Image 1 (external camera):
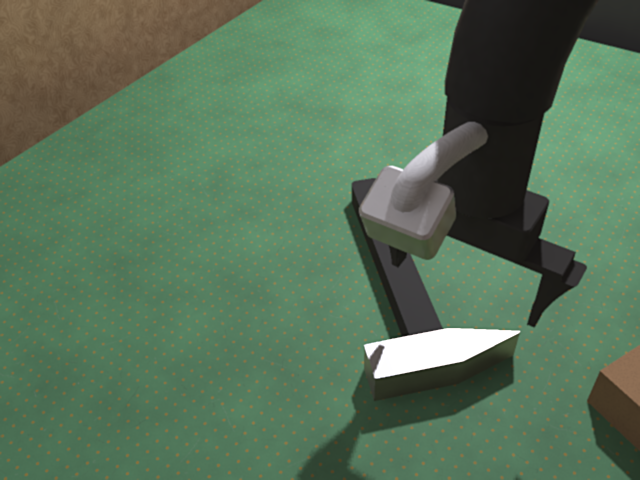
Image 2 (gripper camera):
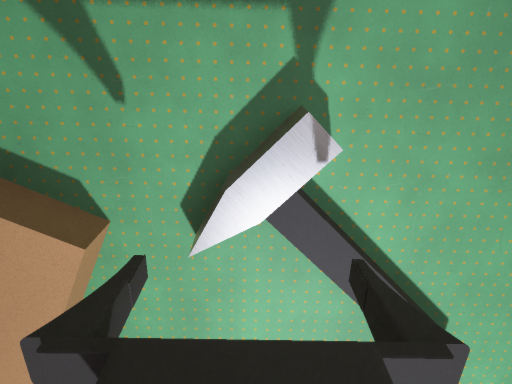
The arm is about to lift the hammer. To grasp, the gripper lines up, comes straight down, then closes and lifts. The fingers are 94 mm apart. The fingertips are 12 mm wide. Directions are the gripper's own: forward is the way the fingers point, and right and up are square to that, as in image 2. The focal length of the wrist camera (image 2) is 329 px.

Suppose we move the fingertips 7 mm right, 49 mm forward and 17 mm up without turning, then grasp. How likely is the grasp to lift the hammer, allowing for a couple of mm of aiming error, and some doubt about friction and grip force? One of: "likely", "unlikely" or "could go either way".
could go either way

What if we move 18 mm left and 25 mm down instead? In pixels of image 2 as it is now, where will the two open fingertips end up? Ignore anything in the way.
(115, 309) and (307, 312)

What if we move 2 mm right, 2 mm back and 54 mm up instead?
(137, 151) and (374, 157)

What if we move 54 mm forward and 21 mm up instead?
(171, 182) and (330, 185)

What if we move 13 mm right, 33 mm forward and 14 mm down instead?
(189, 254) and (353, 257)
